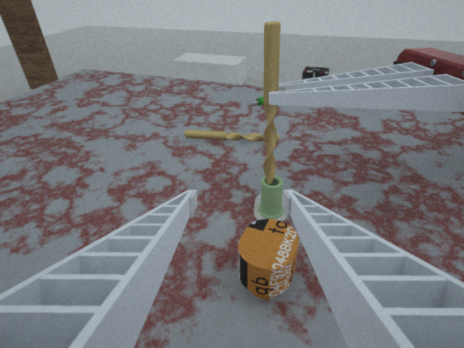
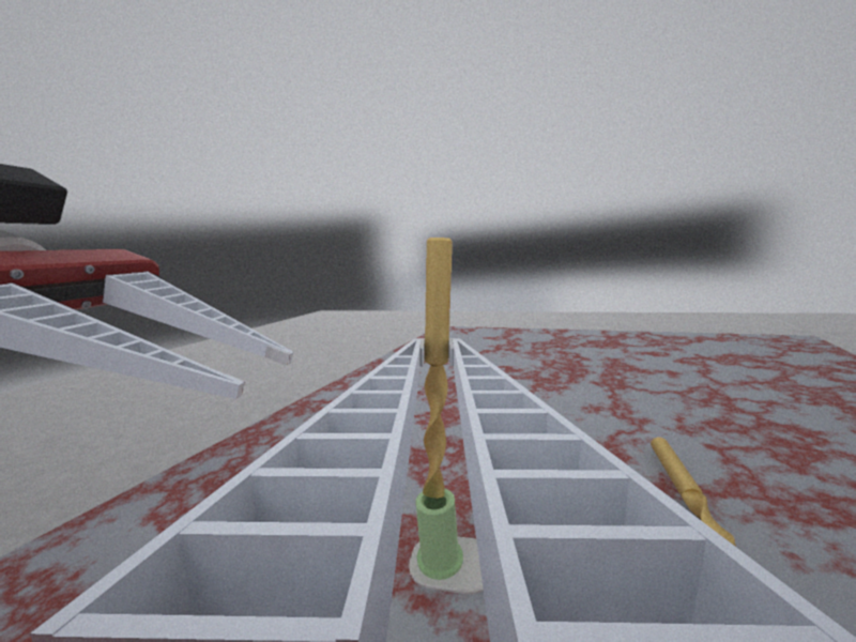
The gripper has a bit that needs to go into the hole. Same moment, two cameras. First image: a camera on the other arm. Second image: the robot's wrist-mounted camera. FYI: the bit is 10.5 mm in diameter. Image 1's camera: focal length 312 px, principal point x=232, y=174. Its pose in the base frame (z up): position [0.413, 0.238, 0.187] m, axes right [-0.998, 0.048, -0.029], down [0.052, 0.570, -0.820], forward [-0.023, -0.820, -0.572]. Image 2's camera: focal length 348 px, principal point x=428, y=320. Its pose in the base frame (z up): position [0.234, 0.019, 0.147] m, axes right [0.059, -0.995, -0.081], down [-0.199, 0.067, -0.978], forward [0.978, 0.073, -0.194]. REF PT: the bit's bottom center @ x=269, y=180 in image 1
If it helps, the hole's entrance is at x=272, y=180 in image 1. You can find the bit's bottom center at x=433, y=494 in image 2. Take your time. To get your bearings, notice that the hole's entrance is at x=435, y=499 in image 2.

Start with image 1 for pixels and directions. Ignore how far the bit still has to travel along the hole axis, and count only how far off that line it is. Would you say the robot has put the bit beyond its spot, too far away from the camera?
No

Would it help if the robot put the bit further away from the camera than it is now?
Yes

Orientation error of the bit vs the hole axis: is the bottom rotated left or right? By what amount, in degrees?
Right, 1 degree

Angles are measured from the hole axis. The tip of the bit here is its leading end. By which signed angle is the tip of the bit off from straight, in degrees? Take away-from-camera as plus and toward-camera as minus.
-5°

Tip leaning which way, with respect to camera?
Toward the camera.

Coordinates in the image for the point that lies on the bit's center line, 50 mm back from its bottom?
x=270, y=122

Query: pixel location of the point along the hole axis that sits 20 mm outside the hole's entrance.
x=273, y=160

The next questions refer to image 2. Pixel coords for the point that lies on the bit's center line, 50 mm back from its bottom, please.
x=435, y=394

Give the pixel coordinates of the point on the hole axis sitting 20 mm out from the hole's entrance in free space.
x=431, y=460

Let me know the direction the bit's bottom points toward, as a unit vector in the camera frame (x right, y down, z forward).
[-0.02, 0.98, 0.19]

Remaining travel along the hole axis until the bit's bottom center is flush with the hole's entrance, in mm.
0.7 mm

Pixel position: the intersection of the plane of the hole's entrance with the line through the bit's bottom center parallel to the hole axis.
x=433, y=495

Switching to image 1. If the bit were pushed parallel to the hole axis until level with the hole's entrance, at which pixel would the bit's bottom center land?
x=269, y=181
